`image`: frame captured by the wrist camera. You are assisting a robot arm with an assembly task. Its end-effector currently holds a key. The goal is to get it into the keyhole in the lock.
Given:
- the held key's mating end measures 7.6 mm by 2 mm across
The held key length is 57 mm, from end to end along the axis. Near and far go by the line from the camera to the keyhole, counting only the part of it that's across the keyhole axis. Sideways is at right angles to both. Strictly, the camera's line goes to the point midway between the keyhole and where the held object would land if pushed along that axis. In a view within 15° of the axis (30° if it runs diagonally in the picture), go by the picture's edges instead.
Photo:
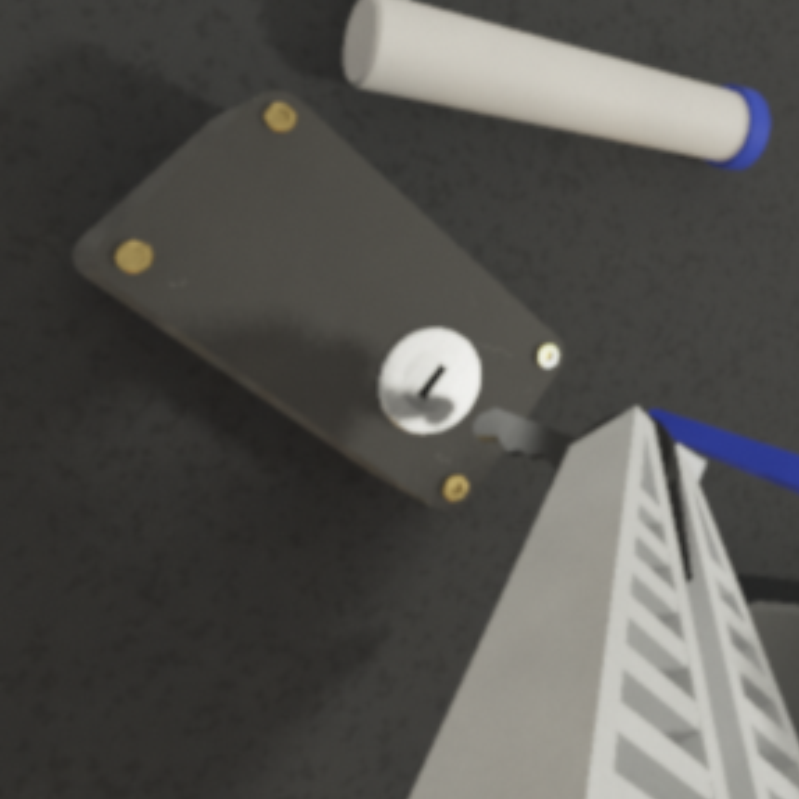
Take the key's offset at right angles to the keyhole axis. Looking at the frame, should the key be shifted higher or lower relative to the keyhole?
Higher
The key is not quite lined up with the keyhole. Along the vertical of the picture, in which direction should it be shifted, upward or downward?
Upward
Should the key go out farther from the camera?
No
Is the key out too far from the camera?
Yes
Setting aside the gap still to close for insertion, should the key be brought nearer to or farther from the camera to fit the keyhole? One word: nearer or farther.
nearer
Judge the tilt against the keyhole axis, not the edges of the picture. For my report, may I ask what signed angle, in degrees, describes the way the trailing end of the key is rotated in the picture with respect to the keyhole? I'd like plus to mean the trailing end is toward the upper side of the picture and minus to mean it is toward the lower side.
-2°
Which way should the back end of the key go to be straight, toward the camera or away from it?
Toward the camera, by 7°.
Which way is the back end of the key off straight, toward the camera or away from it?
Away from the camera, by 7°.
